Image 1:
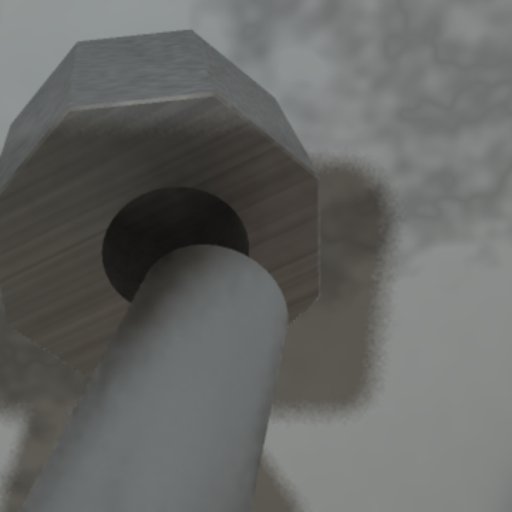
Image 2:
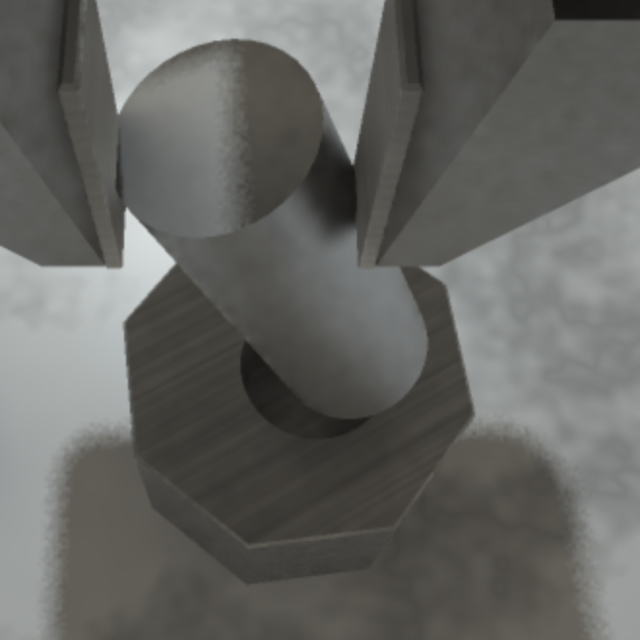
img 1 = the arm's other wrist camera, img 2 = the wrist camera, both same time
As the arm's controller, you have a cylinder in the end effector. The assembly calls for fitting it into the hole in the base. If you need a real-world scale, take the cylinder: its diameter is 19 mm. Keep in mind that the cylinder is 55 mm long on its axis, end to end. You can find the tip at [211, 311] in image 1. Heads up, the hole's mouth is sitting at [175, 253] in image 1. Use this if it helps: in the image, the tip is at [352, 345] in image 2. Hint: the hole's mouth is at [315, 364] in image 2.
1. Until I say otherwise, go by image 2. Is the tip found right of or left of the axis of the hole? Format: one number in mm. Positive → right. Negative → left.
+4.1
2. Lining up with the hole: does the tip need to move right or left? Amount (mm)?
Left, 4.1 mm
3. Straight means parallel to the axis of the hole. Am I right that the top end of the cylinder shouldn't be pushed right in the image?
No
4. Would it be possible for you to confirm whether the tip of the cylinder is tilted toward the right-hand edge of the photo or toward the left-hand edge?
It is tilted toward the right-hand edge.
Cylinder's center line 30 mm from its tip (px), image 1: [151, 478]
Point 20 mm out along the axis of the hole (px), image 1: [187, 337]
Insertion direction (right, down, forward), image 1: [0.01, -0.40, 0.91]
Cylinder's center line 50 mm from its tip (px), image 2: [230, 160]
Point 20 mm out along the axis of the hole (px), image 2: [325, 312]
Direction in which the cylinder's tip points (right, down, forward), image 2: [0.30, 0.43, 0.85]
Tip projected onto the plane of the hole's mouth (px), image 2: [343, 374]
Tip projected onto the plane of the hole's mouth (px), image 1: [201, 262]
